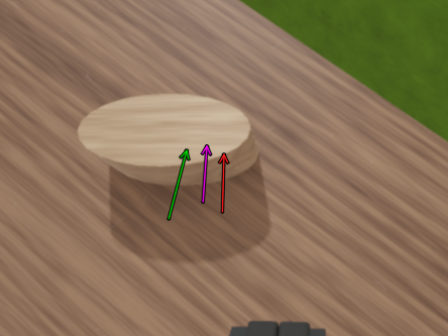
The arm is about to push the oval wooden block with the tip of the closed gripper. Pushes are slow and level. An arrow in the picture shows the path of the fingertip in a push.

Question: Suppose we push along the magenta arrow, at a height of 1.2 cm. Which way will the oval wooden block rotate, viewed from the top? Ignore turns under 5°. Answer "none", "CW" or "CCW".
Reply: CCW
